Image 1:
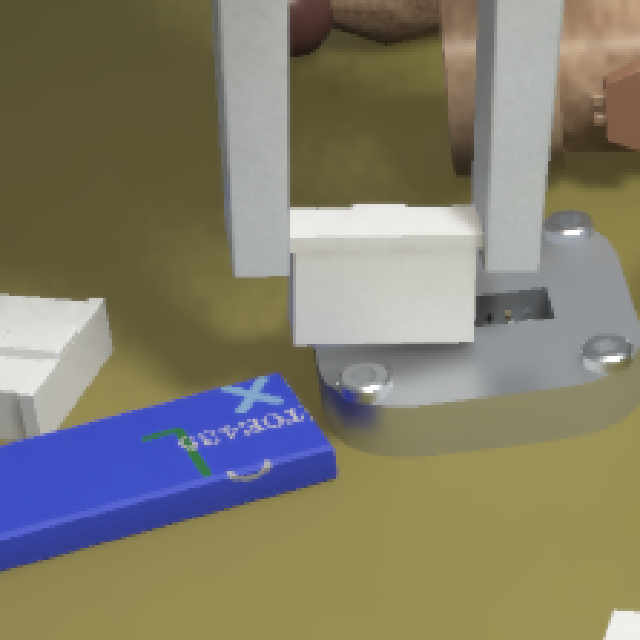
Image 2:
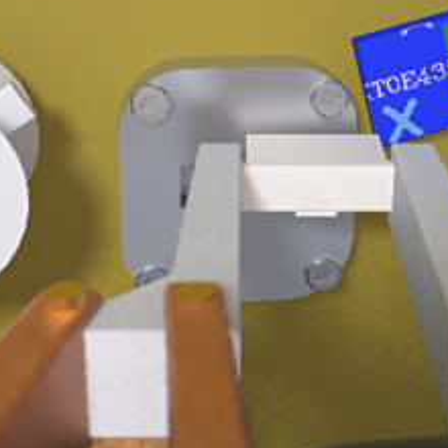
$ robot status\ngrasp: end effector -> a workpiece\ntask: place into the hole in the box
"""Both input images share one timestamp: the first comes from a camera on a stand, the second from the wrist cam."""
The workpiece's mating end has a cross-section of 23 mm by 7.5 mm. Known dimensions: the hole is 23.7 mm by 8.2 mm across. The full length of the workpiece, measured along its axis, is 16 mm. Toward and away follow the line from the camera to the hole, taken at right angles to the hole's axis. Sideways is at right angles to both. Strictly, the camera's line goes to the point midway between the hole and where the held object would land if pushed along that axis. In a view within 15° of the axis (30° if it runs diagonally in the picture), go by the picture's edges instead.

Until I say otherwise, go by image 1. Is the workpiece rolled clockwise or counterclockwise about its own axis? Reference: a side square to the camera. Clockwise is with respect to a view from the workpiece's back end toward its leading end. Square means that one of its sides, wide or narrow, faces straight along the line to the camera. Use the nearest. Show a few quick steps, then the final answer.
Across its leading end, its midline runs from (291, 333) to (469, 328)
Square to the camera, that would run from (290, 327) to (470, 334)
So it's rolled about 7° counterclockwise
=> counterclockwise

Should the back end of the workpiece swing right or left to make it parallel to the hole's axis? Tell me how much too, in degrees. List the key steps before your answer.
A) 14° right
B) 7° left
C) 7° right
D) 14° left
Leading end at (380, 330)
10 mm back along its center line: (382, 262)
If it were straight, that would be at (373, 263)
The difference has a component of 9.1 px right
At about 7.9 px/mm, that's 9.1 / 7.9 = 1.2 mm
Its back end leans asin(1.2 / 10) = 7° that way, so its leading end points left
=> B

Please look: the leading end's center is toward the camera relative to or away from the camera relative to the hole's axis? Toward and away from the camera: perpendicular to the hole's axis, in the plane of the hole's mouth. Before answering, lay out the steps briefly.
Image 1: leading end at (380, 330), hole at (461, 313)
Image 2: leading end at (311, 153), hole at (247, 184)
Let g be the gap along the axis, d the offset away from image 1's camera, and s the offset to the right in image 1
s ≈ -10.6 mm
In image 1 it looks -1.4 mm out along the axis: 0.86 g + 0.5 d + 0.01 s = -1.4
In image 2 it looks -1.6 mm out along the axis: 0.39 g + 0.86 d - 0.32 s = -1.6
Solving: g = 2.5 mm, d = -7.0 mm
=> toward

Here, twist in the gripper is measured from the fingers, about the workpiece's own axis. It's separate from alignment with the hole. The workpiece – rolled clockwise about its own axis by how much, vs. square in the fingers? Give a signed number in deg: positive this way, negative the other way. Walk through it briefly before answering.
Across its leading end, its midline runs from (291, 333) to (469, 328)
Square in the fingers, that would run from (291, 333) to (469, 328)
So it's rolled about 0°
=> 0

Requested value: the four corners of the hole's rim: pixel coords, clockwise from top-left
(368, 308), (546, 287), (554, 317), (374, 339)

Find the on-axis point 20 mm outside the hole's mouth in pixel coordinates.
(448, 178)

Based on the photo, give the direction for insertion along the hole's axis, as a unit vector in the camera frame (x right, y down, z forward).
[0.01, 0.79, 0.61]

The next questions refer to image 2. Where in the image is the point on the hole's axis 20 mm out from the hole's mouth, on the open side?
(261, 230)

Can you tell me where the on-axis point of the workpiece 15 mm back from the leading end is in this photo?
(316, 186)

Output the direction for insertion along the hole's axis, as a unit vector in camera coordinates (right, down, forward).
[-0.12, -0.32, 0.94]

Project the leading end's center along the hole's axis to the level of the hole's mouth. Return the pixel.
(309, 148)

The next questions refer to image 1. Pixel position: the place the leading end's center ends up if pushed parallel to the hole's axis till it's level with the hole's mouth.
(382, 347)

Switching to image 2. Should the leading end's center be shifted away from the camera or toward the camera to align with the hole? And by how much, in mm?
away, 1.8 mm

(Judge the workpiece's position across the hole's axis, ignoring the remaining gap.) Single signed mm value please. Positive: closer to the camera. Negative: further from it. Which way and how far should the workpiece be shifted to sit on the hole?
-1.8
